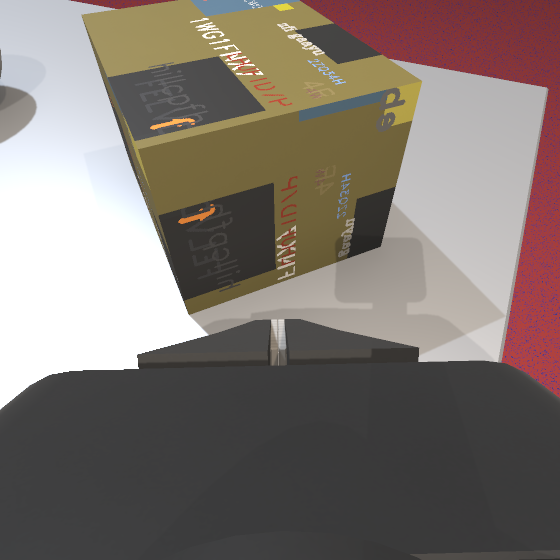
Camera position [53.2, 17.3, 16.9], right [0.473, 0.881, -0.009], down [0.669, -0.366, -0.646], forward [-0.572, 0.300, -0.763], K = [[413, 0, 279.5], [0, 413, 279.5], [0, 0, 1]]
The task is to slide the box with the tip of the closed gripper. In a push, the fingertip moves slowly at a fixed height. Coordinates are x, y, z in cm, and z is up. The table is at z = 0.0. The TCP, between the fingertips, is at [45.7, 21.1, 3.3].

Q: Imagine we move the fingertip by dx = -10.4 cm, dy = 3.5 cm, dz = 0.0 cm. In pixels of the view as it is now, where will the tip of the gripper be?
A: [245, 173]

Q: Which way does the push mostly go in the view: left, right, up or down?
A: up

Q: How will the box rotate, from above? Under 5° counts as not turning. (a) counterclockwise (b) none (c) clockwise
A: b

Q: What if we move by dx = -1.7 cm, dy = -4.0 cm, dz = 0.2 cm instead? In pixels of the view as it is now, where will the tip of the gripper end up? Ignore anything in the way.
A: [161, 348]

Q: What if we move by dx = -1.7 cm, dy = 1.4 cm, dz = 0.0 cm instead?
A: [288, 296]

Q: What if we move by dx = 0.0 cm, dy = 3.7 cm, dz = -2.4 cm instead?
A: [351, 335]

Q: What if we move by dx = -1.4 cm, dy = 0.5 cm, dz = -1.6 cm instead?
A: [274, 331]
